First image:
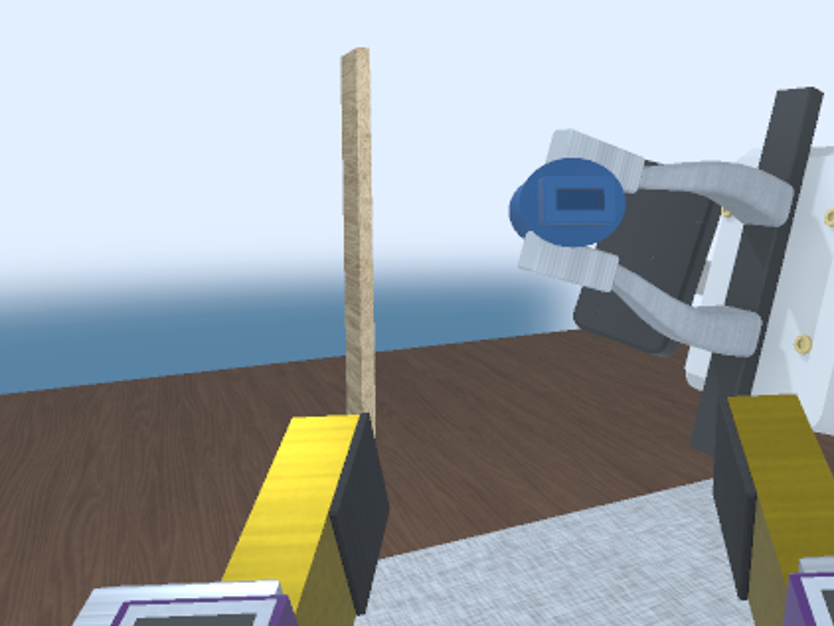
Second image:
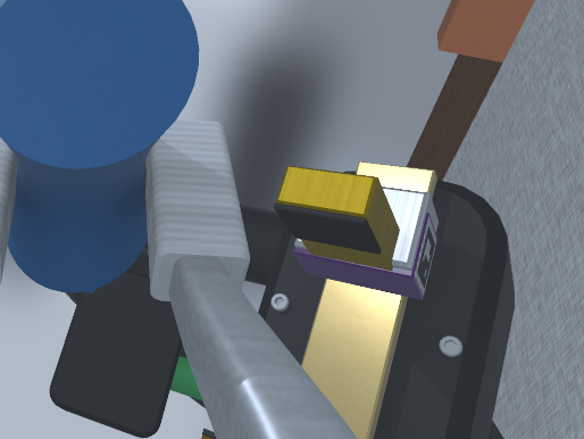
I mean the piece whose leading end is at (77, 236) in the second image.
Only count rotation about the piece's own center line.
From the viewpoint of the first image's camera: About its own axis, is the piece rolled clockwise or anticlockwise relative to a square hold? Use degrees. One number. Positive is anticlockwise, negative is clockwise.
+16

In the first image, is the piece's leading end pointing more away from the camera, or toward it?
toward
